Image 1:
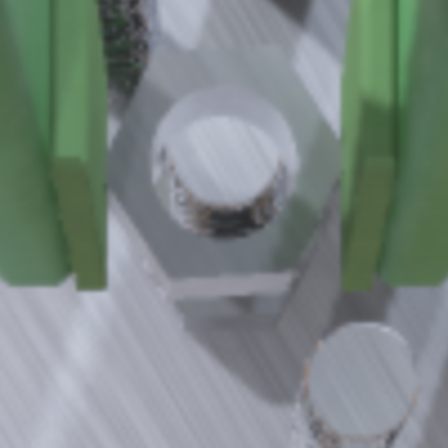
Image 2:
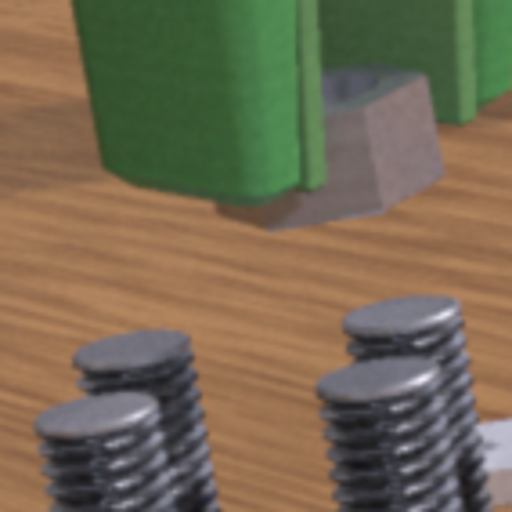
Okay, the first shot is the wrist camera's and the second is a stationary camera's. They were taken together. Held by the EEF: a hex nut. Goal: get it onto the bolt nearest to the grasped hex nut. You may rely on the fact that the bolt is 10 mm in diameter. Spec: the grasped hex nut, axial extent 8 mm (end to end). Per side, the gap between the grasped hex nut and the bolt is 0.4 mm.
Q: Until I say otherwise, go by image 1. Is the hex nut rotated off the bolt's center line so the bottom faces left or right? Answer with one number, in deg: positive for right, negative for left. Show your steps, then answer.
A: Bottom at (220, 190)
10 mm back along its center line: (224, 157)
If it were straight, that would be at (219, 156)
The difference has a component of 5.2 px right
At about 13.7 px/mm, that's 5.2 / 13.7 = 0.4 mm
Its top leans asin(0.4 / 10) = 2° that way, so its bottom points left
Final answer: -2

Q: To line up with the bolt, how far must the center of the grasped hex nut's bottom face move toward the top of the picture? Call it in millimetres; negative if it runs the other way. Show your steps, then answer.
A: Bottom at (220, 190), bolt at (225, 146)
Gap along the axis ≈ 9.0 mm
Pushed straight on, it lands at (221, 216)
Its miss has a component of 69.7 px toward the bottom of the picture
Scale that way ≈ 12.76 px/mm
Offset = 69.7 / 12.76 = 5.5 mm
Final answer: 5.5
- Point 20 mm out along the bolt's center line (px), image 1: (223, 74)
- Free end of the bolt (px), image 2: (400, 310)
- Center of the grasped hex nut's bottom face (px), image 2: (331, 198)
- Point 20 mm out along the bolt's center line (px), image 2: (360, 62)
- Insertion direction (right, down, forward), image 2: [0.14, 0.95, 0.29]
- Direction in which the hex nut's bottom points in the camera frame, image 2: [0.17, 0.93, 0.32]
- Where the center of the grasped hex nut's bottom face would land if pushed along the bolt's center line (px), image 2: (348, 308)

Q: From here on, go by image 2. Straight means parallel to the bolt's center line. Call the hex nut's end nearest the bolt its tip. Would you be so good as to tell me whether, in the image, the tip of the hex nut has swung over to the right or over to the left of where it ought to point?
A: It has swung 2° over to the right.

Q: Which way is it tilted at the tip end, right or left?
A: right
